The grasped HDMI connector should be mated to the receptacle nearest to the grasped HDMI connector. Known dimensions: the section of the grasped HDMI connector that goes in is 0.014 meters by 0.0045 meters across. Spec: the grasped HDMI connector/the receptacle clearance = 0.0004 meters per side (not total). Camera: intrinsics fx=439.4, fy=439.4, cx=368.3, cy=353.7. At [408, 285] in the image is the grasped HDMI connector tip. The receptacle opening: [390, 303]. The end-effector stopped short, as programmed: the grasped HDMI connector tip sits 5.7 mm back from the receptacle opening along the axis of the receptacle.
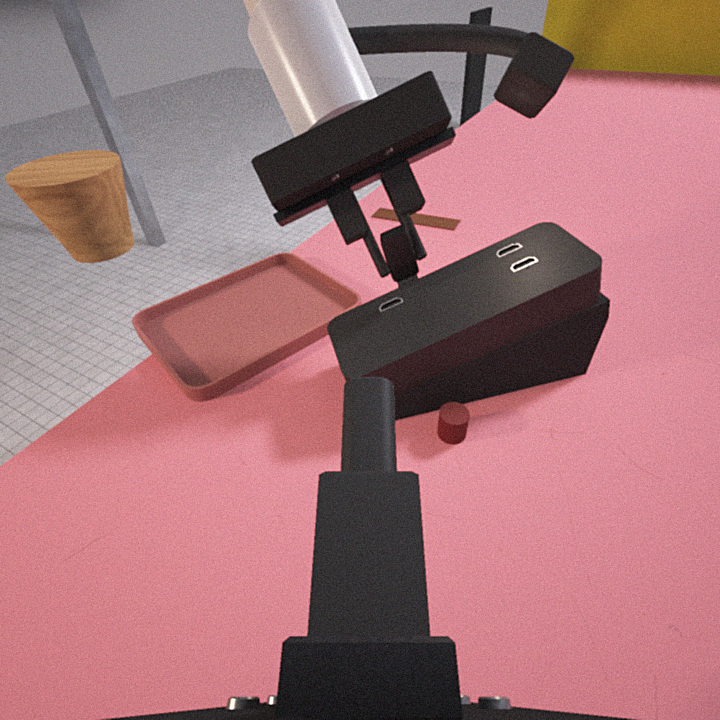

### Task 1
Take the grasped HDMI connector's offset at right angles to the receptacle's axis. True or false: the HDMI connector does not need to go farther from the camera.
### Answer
True
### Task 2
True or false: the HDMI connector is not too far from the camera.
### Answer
False
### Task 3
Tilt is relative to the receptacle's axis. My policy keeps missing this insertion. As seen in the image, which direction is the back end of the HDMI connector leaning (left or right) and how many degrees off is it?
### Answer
Right, 2 degrees
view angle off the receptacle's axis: 51°
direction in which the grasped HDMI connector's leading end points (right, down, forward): [0.29, 0.66, 0.69]
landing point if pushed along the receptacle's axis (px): [410, 291]
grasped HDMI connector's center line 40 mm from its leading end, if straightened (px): [391, 234]
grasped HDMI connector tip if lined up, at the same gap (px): [388, 297]
